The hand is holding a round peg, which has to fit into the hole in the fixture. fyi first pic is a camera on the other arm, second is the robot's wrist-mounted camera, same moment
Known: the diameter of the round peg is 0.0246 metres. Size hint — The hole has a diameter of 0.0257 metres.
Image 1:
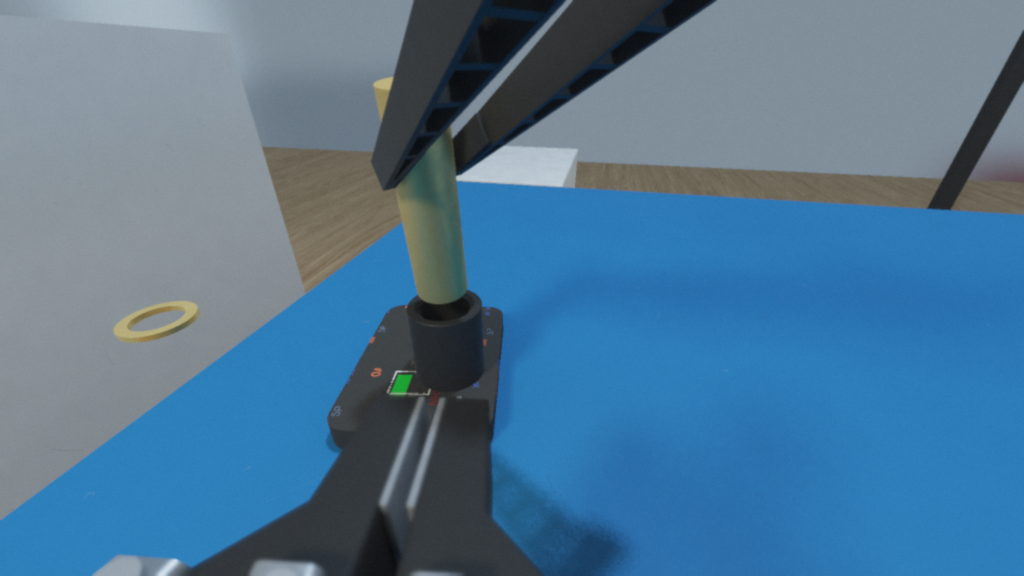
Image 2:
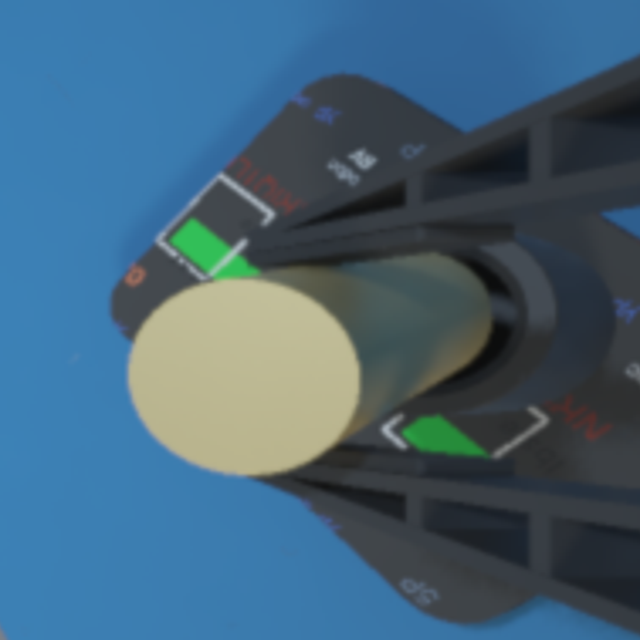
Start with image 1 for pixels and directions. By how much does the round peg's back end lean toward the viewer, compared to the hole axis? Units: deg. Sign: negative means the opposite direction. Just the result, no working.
9
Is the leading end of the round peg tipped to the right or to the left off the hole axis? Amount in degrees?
Right, 3 deg
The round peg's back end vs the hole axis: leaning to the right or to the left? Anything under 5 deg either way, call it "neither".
neither
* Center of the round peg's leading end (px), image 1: [442, 287]
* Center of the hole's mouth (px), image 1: [444, 304]
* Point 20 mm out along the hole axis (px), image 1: [441, 268]
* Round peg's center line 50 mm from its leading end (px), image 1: [427, 191]
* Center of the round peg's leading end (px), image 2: [400, 317]
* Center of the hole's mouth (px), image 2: [419, 318]
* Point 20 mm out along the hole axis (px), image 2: [379, 314]
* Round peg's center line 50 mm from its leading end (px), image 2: [324, 345]
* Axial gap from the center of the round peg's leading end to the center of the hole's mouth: 10 mm
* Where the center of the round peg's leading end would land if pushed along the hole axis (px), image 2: [419, 318]
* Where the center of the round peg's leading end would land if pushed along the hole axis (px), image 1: [444, 304]
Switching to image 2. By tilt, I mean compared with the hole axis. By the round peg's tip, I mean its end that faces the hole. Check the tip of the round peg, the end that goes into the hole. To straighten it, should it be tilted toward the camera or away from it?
Toward the camera
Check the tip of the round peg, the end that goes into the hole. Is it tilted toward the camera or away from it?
Away from it
